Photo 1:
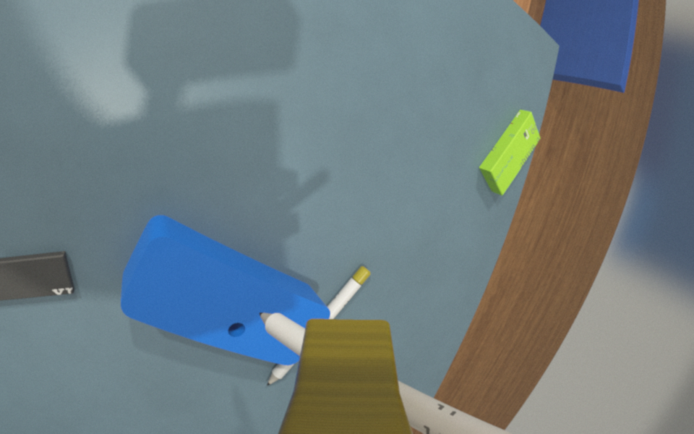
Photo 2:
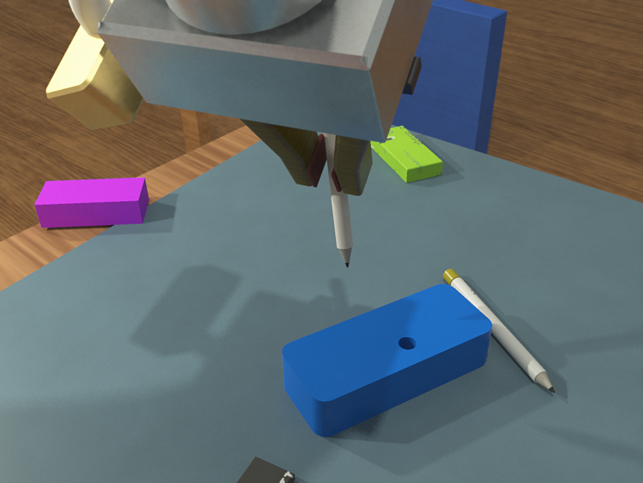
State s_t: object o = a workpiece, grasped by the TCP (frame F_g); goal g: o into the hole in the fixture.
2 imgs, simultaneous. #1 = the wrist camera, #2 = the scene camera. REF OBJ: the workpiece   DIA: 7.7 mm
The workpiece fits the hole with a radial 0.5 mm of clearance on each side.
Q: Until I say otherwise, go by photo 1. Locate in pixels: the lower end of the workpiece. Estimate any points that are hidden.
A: (260,313)

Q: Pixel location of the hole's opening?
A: (236,330)

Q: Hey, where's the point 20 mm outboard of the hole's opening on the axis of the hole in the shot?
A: (248,357)

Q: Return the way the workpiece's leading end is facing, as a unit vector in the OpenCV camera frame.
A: [-0.67, -0.12, 0.73]

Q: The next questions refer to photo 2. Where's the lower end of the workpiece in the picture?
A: (347,267)

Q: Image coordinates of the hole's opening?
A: (407,343)

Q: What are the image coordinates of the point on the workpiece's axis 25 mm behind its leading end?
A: (341,216)

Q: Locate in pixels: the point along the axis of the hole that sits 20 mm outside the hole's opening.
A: (410,311)

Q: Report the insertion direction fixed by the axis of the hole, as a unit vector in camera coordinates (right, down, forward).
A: [0.01, 0.81, 0.59]

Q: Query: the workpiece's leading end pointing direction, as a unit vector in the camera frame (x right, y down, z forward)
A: [0.12, 0.93, 0.34]

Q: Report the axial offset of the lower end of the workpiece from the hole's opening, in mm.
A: 33.0 mm

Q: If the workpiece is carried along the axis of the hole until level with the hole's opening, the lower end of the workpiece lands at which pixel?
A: (346,319)

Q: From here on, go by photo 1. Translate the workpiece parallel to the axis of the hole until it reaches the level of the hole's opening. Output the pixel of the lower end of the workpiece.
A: (236,268)

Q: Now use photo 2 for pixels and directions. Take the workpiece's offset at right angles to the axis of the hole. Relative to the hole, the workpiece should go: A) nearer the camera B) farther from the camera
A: A

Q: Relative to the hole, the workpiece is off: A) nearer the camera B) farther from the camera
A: B

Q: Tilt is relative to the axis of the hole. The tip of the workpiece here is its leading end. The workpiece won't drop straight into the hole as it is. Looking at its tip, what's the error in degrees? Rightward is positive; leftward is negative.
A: +7.5°

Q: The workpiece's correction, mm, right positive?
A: 29.7 mm

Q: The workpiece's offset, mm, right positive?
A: -29.7 mm

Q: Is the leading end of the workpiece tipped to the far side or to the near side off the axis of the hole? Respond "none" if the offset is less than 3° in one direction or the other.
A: Near side
